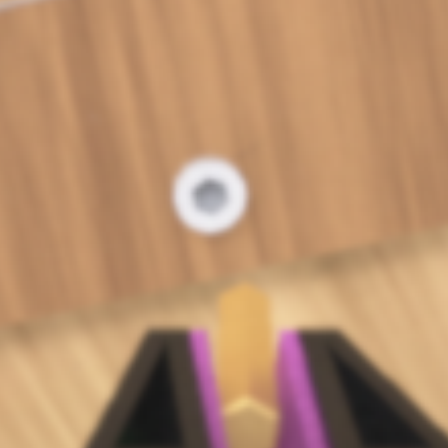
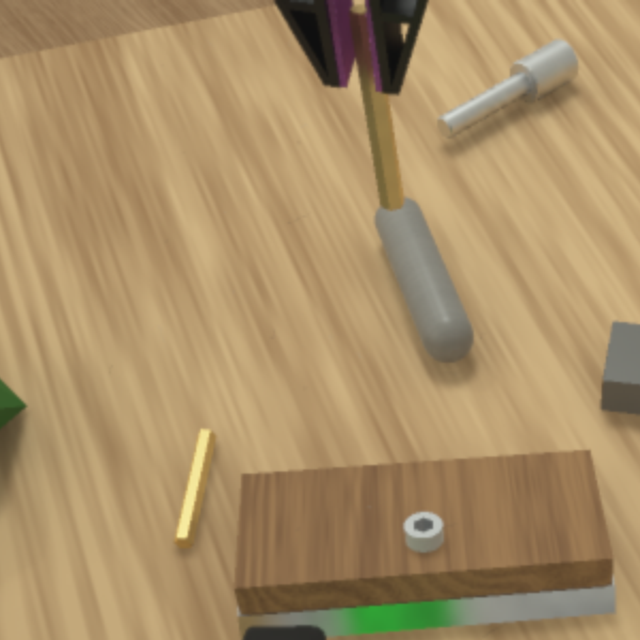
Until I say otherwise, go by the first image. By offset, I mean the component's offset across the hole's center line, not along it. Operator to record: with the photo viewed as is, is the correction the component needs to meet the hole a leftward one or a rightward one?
Rightward

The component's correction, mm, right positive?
1.2 mm

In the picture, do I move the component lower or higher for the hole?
Move it lower in the picture.

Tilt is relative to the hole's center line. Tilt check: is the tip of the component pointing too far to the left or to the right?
right

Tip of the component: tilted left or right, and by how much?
Right by 4°

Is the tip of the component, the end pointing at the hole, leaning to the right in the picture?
Yes

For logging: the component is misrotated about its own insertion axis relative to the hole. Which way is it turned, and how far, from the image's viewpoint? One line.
clockwise 14 degrees

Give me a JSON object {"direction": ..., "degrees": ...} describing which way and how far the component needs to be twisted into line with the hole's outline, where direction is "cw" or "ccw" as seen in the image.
{"direction": "ccw", "degrees": 14}

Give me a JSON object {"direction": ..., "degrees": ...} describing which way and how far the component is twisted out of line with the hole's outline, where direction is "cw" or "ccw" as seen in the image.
{"direction": "cw", "degrees": 14}
